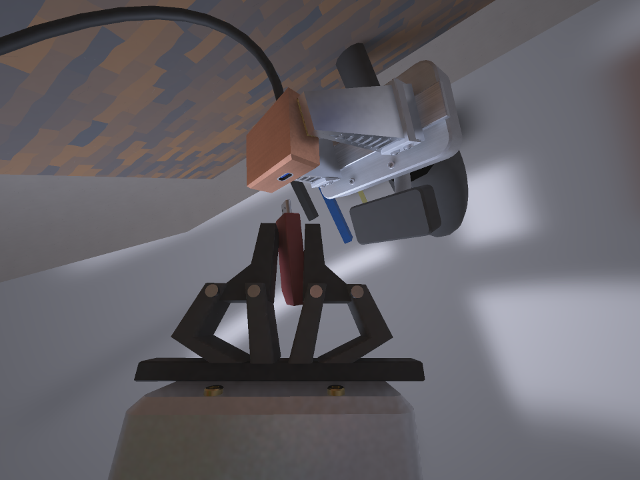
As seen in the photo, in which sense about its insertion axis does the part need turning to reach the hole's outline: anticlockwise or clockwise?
clockwise

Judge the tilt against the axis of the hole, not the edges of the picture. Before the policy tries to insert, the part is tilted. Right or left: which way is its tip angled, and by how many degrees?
Left, 3 degrees

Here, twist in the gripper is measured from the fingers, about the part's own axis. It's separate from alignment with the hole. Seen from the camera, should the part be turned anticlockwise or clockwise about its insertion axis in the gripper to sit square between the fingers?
Anticlockwise
